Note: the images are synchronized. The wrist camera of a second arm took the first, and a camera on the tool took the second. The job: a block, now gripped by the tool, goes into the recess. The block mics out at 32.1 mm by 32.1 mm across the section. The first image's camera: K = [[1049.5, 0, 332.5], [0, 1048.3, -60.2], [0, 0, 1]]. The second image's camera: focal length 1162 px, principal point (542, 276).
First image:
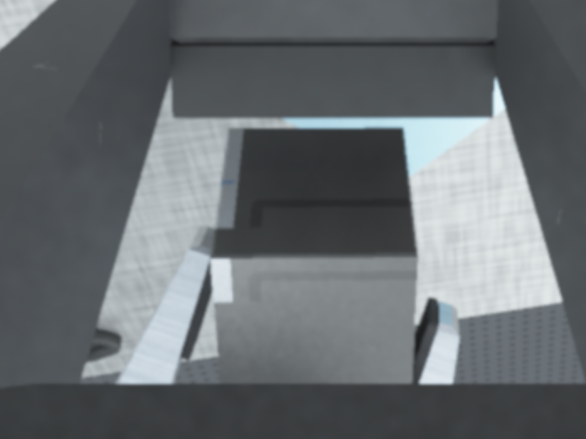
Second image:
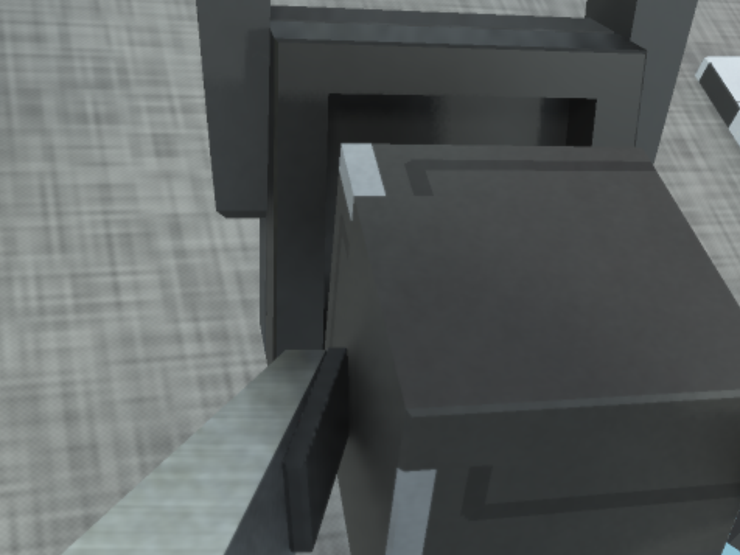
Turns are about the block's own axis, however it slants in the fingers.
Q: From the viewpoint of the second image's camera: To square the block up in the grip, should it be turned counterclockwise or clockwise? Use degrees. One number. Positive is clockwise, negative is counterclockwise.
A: -10
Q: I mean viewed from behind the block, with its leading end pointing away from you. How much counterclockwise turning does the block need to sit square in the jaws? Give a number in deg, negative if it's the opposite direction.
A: 10
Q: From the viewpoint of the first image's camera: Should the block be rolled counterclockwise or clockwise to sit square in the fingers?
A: Clockwise
